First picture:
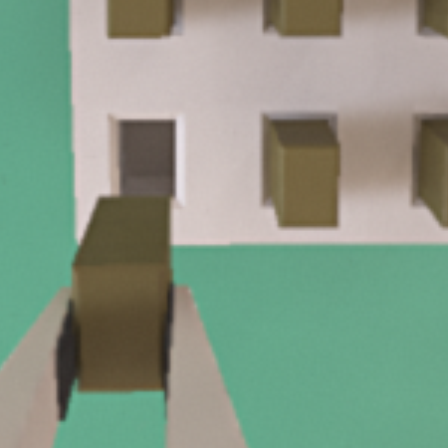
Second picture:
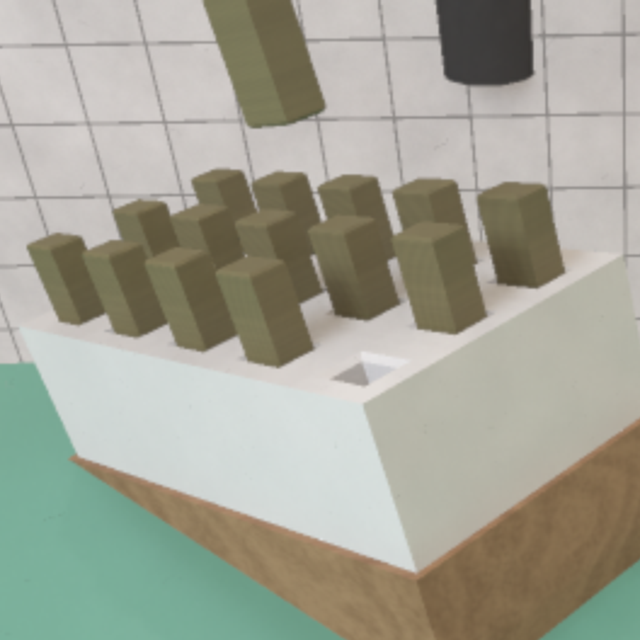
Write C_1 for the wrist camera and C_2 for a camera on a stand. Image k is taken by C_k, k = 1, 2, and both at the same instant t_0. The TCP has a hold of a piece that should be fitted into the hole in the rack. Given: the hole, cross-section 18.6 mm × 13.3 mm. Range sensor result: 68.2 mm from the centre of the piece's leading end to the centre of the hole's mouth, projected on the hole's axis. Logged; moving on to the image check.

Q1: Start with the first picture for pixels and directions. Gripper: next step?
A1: Swing the piece's rear end 3° toward the bottom of the picture, pivoting on its leading end. Move the piece 0.7 mm to the left and 0.5 mm toward the top of the picture. Then push it straight in.
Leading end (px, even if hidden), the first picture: (136, 244)
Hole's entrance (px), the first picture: (146, 161)
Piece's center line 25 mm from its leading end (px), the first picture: (129, 279)
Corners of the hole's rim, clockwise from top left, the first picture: (117, 121), (175, 120), (176, 200), (118, 200)
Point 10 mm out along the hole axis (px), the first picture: (145, 170)
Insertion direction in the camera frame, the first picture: [-0.01, -0.34, 0.94]
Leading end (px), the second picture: (287, 120)
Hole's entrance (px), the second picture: (362, 368)
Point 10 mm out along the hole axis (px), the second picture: (352, 335)
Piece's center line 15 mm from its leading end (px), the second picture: (266, 58)
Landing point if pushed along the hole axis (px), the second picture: (366, 367)
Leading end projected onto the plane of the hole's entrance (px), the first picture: (150, 163)
